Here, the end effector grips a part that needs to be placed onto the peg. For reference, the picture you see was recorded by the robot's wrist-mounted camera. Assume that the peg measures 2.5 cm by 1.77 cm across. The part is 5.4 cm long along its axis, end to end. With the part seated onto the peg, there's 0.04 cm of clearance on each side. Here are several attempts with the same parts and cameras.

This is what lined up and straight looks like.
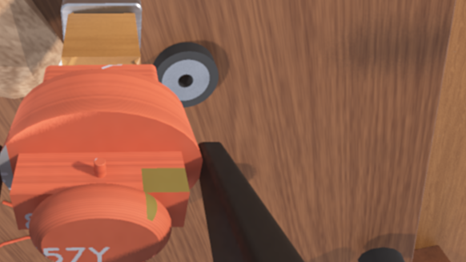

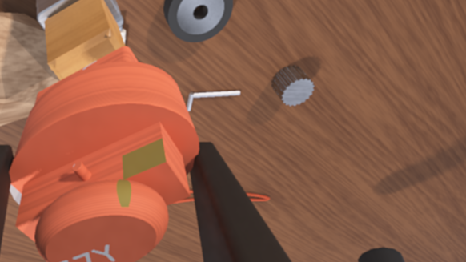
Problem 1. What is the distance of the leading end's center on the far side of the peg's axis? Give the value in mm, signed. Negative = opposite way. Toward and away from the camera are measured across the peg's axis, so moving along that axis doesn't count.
-2.7
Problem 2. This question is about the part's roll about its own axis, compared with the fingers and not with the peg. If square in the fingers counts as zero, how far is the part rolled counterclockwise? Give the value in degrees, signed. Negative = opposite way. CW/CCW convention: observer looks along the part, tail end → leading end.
30
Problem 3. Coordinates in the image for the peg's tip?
[91, 68]

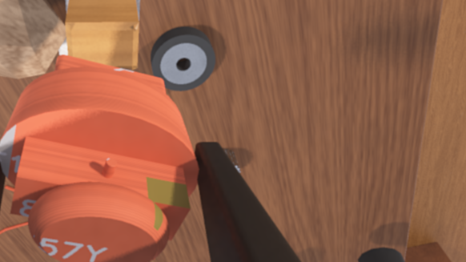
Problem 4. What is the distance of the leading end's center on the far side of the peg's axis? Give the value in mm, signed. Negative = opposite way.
4.2
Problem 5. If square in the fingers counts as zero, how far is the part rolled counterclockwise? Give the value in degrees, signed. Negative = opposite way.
-16
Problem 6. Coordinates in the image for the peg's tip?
[102, 49]

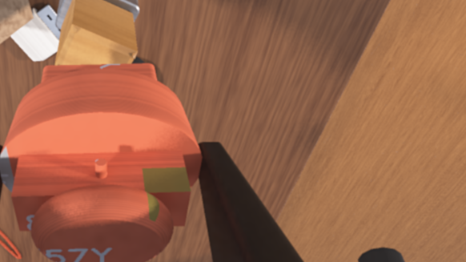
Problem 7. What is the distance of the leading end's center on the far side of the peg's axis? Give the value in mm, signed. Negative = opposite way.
-1.4
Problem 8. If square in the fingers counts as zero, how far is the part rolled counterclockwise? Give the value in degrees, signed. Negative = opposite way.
0
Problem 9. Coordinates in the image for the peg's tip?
[95, 61]

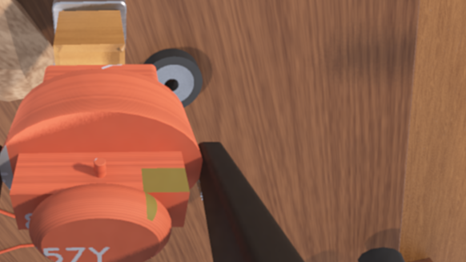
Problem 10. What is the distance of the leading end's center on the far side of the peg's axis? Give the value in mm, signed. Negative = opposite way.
-2.3
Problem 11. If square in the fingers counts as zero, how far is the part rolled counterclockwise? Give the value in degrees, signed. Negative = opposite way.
0
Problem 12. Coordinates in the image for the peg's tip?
[90, 70]

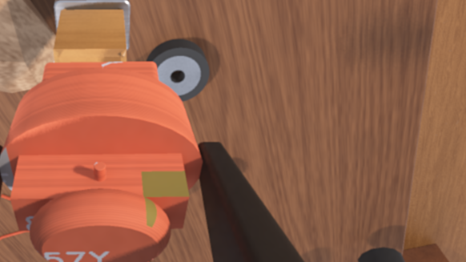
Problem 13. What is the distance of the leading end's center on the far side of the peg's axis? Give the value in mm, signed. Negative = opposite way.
-4.8
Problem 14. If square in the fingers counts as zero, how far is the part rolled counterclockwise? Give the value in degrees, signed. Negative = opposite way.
0
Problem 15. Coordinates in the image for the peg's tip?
[90, 74]

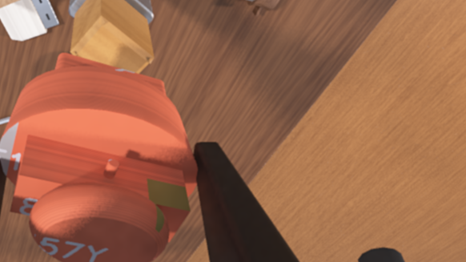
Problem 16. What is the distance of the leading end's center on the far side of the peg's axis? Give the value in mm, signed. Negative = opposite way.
-0.3
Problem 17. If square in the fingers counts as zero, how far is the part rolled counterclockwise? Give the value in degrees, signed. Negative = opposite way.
-18
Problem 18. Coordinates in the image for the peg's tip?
[112, 57]
